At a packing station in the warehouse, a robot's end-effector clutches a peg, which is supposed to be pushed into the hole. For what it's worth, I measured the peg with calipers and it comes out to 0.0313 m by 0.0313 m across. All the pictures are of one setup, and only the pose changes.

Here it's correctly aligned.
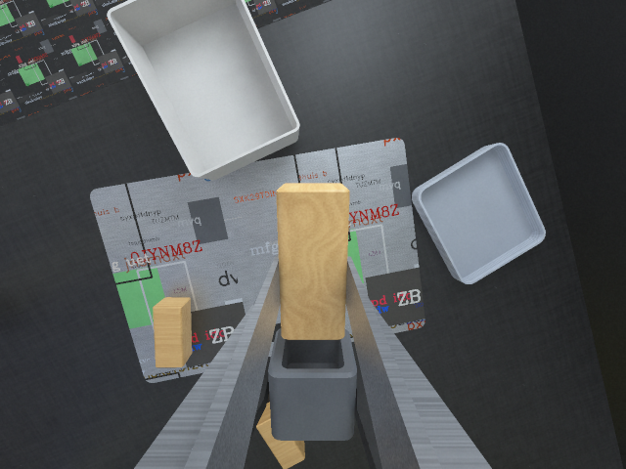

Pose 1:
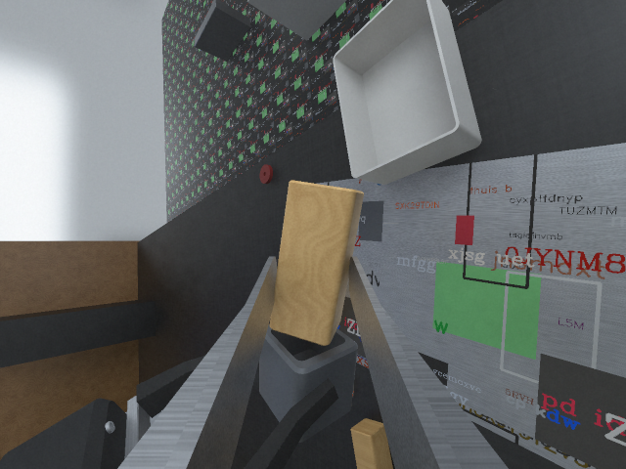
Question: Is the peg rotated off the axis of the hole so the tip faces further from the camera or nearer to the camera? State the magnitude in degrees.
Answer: nearer, 4 degrees
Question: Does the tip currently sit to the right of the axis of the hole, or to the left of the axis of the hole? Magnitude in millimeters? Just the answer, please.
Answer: left, 0.7 mm
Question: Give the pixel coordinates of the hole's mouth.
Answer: (307, 335)
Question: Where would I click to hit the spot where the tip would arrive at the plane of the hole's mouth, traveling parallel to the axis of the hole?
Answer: (305, 341)
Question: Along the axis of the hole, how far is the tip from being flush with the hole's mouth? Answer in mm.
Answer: 10.5 mm

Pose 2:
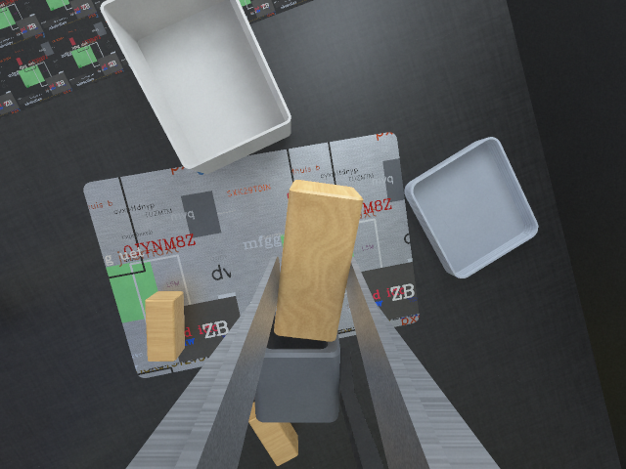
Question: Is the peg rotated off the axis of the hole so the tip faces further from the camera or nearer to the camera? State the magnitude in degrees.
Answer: further, 4 degrees
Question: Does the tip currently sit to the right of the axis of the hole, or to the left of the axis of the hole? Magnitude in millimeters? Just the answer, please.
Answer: right, 4.3 mm
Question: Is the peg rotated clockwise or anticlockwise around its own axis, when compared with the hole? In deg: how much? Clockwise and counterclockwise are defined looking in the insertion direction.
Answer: 0 degrees
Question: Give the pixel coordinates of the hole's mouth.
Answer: (297, 329)
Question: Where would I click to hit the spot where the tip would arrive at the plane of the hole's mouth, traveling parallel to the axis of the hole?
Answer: (305, 331)
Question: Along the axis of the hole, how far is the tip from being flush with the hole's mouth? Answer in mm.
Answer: 6.7 mm

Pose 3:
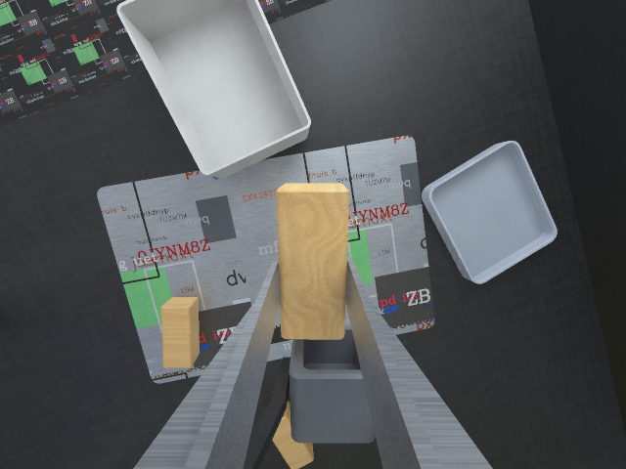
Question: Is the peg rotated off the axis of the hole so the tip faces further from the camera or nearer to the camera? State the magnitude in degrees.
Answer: 0 degrees
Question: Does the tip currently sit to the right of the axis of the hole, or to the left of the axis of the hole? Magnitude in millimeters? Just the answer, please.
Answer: left, 10.9 mm
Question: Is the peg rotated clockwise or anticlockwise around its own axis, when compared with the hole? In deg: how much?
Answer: clockwise, 1 degree
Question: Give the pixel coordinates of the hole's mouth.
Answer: (333, 347)
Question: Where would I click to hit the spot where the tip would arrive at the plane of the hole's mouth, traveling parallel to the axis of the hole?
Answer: (313, 343)
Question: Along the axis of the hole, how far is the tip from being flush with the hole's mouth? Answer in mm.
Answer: 13.5 mm

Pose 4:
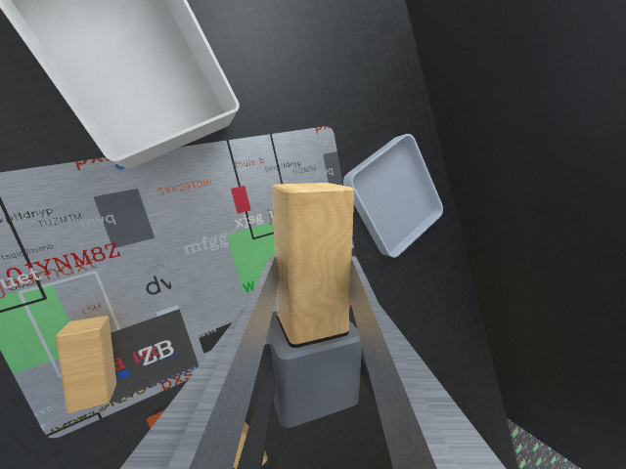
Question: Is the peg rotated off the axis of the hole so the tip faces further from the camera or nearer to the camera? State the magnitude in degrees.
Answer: 0 degrees
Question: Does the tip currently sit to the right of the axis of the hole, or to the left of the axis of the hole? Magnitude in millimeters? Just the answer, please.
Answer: right, 0.1 mm
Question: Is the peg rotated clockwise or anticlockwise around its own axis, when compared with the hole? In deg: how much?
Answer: 0 degrees
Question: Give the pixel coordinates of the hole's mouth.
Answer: (311, 323)
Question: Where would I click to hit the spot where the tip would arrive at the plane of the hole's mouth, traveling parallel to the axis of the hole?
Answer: (311, 323)
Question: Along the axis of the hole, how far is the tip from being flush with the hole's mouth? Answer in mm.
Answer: 0.8 mm

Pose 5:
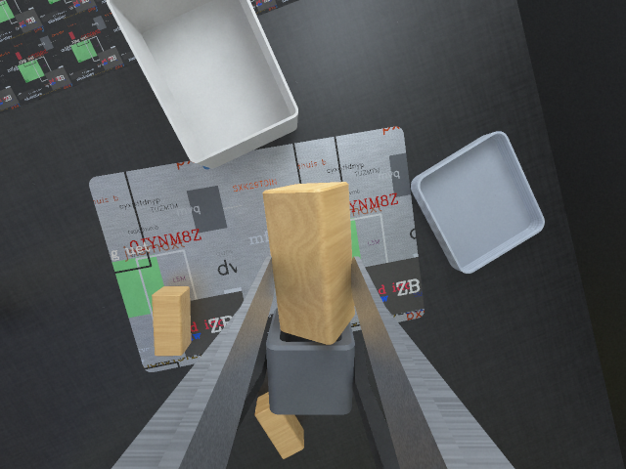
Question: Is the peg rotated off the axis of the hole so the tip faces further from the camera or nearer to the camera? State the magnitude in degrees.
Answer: nearer, 1 degree
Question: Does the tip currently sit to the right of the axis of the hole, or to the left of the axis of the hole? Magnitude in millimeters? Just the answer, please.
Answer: right, 4.3 mm
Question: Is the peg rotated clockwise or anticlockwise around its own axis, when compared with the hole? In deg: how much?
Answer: clockwise, 30 degrees
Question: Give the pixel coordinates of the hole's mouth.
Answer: (311, 323)
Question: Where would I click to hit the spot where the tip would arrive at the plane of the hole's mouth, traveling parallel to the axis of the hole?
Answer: (318, 327)
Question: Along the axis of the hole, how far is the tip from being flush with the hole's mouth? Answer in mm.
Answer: 3.0 mm

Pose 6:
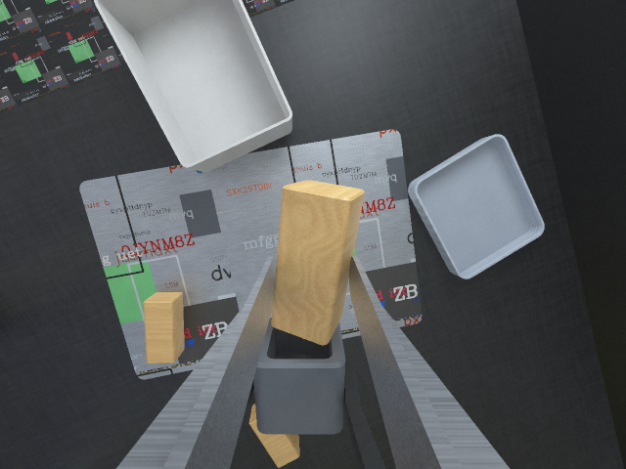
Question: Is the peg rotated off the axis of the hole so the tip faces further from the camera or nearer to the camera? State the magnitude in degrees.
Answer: further, 4 degrees
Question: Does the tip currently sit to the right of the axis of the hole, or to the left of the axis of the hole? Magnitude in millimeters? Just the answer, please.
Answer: right, 4.2 mm
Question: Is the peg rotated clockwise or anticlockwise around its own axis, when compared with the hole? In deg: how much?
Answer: clockwise, 21 degrees
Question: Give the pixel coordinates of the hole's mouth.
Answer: (300, 337)
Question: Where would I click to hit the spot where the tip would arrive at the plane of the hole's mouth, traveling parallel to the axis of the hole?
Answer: (308, 331)
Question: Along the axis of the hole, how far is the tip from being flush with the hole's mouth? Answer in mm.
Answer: 6.9 mm

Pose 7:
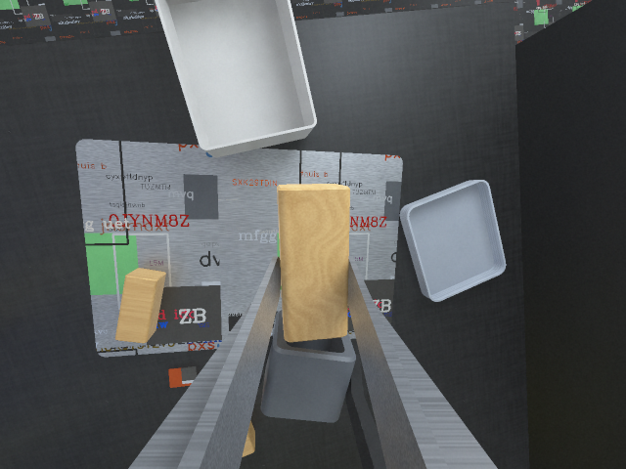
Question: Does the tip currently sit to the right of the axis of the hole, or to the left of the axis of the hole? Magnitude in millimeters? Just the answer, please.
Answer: left, 1.8 mm
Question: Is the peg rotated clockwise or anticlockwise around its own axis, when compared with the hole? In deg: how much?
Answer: anticlockwise, 4 degrees
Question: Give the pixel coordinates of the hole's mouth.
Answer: (314, 331)
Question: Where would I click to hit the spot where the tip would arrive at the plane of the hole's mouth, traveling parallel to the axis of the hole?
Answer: (308, 340)
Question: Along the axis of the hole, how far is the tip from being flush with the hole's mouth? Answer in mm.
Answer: 10.5 mm
